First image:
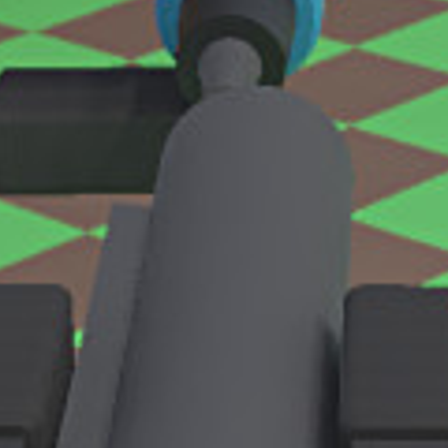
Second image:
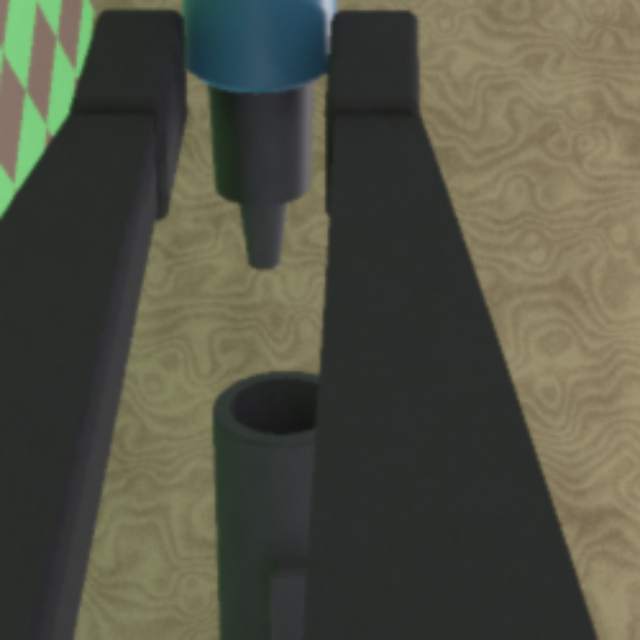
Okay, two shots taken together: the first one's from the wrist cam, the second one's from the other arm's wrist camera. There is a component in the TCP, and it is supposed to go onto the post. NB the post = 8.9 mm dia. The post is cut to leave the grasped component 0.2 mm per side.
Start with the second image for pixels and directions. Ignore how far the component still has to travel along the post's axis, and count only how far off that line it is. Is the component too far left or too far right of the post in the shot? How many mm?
Right, 1.4 mm
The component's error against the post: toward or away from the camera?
Away
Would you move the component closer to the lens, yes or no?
Yes
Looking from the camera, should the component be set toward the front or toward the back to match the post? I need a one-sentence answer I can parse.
It should be set toward the front.
